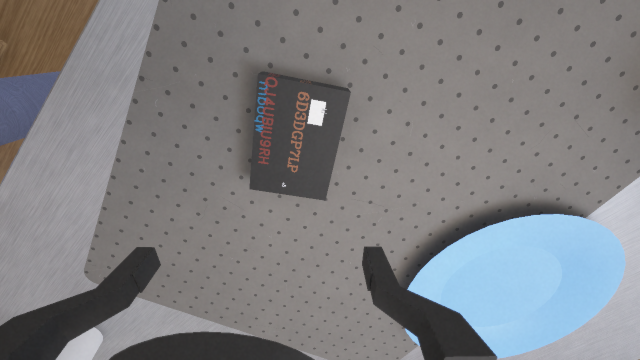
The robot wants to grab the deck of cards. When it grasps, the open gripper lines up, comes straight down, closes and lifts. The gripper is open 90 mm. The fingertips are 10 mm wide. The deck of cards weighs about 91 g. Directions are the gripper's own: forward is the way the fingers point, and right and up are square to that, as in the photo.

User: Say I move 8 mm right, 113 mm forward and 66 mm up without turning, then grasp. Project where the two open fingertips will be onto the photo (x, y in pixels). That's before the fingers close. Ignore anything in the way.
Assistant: (228, 68) and (356, 70)

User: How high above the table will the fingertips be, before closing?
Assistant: 12 mm

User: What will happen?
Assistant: It slips out as the fingers close.

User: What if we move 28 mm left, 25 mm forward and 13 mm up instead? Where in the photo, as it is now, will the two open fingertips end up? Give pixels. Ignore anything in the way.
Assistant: (120, 201) and (302, 201)

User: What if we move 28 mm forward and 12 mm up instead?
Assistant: (180, 198) and (356, 198)

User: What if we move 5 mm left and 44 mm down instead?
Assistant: (172, 320) and (346, 318)

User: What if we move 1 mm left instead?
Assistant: (155, 256) and (359, 255)

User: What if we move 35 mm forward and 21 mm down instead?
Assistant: (198, 240) and (349, 240)

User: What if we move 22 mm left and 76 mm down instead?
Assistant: (156, 355) and (313, 353)

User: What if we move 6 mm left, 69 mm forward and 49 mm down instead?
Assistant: (216, 238) and (334, 238)

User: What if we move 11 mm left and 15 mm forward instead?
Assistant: (151, 234) and (335, 233)
